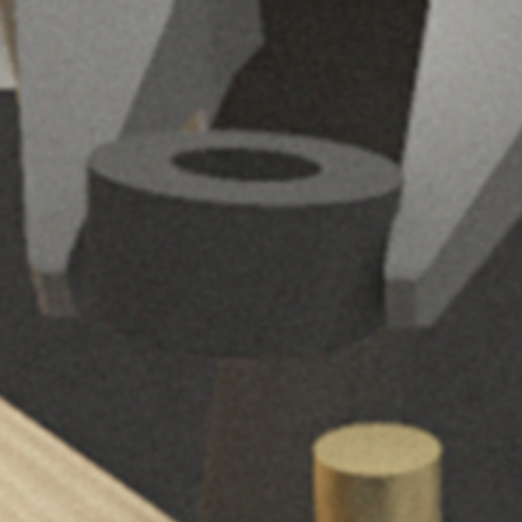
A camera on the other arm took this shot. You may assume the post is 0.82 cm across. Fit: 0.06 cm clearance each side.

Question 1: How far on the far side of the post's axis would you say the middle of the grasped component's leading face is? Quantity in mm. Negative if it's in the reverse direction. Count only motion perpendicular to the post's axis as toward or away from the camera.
1.4
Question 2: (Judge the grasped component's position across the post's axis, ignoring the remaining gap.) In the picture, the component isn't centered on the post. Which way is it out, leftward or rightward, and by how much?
Leftward, 8.7 mm
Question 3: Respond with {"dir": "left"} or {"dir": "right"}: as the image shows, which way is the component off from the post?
{"dir": "left"}
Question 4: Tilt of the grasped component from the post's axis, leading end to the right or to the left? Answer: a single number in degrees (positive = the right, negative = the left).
-5
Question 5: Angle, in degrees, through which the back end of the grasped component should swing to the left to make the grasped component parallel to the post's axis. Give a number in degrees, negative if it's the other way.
5
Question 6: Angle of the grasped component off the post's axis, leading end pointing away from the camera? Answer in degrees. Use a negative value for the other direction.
1
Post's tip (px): [377, 448]
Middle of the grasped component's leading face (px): [239, 305]
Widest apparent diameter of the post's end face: 125 px
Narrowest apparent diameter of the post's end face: 49 px
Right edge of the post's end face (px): [439, 446]
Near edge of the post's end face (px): [380, 474]
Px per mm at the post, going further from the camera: 6.1
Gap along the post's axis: 9.6 mm
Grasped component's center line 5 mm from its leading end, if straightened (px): [235, 229]
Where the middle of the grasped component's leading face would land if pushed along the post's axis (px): [246, 444]
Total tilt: 6°
